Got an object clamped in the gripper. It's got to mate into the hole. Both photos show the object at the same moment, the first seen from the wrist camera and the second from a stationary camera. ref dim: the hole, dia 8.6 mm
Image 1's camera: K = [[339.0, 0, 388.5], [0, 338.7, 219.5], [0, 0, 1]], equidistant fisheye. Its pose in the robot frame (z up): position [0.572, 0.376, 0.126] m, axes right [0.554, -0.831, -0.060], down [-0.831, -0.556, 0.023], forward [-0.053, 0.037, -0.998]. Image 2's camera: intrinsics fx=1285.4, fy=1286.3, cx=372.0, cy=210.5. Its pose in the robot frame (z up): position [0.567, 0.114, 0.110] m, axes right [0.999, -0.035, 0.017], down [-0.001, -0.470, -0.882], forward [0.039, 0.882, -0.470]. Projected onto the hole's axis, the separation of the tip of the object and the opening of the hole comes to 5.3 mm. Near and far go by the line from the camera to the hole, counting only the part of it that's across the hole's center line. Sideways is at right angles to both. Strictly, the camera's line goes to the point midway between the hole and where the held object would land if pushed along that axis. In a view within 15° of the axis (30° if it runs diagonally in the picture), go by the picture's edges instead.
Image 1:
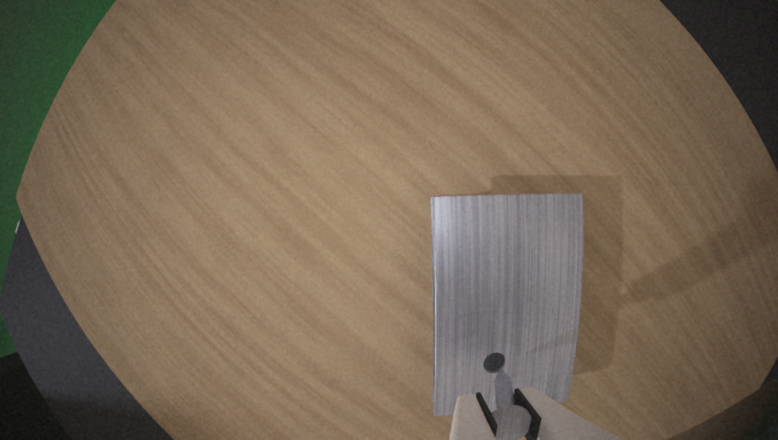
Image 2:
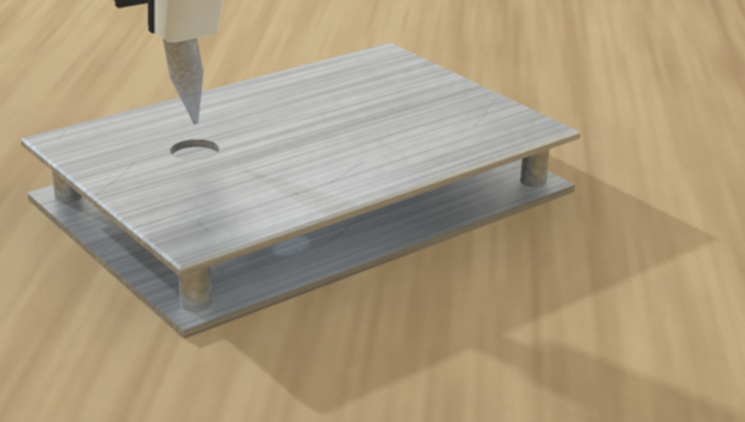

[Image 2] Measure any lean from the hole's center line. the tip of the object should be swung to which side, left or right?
left
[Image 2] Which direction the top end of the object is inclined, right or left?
It is inclined to the left.
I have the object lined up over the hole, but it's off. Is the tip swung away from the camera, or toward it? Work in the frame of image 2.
Toward the camera.
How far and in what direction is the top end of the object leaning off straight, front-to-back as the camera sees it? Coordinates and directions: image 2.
6.5° away from the camera
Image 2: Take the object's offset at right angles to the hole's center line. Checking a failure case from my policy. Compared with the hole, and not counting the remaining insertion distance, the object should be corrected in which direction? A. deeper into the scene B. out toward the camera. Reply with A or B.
A
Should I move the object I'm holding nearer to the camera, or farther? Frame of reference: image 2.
I should move it farther.
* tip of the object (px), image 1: (500, 368)
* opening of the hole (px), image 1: (494, 363)
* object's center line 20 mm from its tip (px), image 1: (505, 400)
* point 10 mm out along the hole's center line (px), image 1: (501, 375)
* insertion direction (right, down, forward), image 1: [0.06, -0.02, 1.00]
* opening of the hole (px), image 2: (194, 149)
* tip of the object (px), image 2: (195, 123)
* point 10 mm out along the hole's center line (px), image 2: (192, 96)
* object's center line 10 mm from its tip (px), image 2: (185, 68)
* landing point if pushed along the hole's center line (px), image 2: (197, 151)
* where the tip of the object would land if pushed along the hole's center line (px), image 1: (496, 362)
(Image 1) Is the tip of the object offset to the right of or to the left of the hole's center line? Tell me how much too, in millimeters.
right, 0.8 mm
